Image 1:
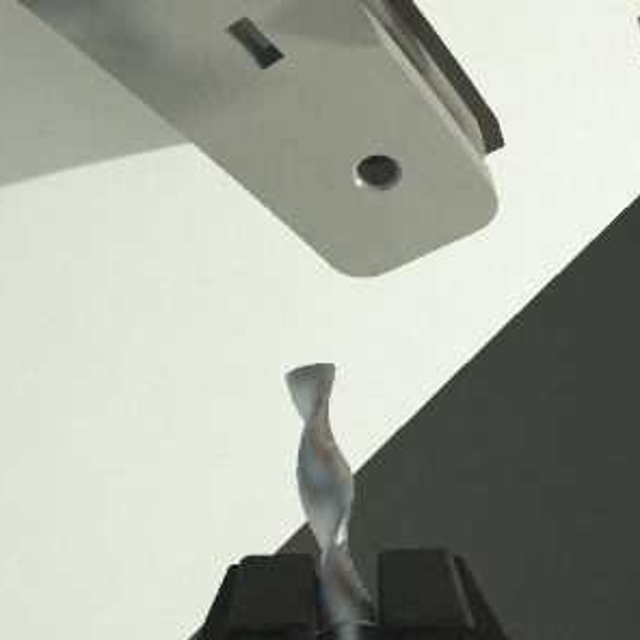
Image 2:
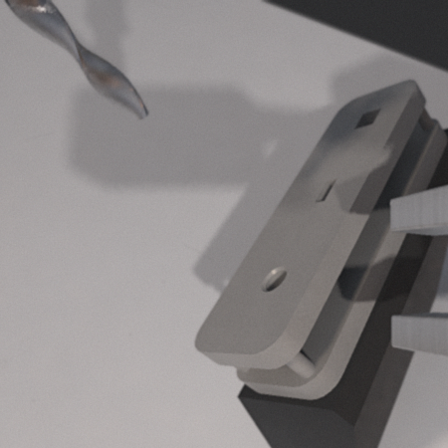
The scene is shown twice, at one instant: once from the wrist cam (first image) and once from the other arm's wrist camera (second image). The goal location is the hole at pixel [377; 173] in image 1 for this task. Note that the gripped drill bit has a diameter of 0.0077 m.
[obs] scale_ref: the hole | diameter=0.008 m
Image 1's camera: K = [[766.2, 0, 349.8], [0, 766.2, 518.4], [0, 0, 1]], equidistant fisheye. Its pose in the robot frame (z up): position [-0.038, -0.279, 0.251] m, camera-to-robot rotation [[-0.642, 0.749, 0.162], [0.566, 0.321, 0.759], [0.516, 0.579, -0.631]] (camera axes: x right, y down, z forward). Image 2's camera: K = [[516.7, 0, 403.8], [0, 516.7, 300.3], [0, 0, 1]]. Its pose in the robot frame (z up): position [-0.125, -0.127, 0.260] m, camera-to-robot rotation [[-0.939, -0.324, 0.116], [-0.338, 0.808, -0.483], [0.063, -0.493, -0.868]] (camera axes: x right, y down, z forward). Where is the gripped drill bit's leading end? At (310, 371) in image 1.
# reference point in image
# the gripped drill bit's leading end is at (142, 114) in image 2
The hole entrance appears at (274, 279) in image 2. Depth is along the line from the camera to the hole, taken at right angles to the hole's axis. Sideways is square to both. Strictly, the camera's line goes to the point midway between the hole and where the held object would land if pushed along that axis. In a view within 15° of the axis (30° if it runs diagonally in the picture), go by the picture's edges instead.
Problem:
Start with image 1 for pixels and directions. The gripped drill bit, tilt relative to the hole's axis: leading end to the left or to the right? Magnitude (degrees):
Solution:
6° left

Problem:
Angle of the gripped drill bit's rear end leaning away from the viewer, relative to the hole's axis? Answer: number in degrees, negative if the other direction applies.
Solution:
0

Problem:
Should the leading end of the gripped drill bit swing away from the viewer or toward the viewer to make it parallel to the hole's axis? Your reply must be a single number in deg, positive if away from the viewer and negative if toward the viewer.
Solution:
0

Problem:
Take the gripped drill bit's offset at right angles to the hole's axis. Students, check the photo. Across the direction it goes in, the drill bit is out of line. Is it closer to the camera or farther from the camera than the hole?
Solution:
Closer

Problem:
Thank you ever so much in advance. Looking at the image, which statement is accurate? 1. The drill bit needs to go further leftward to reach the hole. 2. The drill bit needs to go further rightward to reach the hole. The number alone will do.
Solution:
2

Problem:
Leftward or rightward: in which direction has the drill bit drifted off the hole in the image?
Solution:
Leftward

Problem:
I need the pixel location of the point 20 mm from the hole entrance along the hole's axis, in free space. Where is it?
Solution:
(384, 244)

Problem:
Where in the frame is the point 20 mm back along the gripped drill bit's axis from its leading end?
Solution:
(327, 492)

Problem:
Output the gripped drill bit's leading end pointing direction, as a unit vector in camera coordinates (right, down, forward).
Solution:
[-0.14, -0.90, 0.41]

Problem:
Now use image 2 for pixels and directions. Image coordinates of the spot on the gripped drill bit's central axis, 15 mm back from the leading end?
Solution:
(89, 63)

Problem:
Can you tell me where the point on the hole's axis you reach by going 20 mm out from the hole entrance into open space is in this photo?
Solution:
(225, 233)

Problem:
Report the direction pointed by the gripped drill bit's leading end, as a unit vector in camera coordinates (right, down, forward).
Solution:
[0.45, 0.54, 0.71]

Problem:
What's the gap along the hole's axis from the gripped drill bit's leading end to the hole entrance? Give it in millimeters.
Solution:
52.1 mm

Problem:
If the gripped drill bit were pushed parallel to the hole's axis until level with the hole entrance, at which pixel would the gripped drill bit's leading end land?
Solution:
(277, 249)

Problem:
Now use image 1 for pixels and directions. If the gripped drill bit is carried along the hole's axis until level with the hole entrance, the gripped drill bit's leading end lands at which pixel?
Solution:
(307, 151)
